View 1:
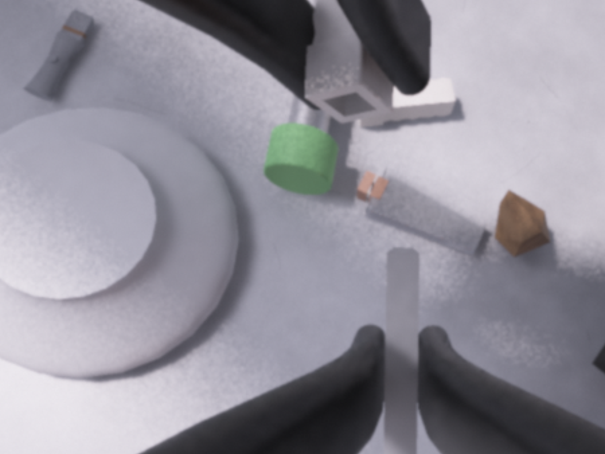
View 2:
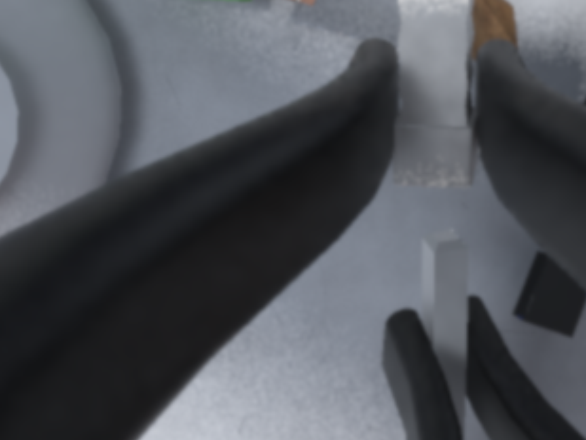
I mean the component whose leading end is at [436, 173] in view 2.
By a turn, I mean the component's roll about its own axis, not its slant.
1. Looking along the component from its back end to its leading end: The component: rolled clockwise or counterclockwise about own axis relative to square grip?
Clockwise
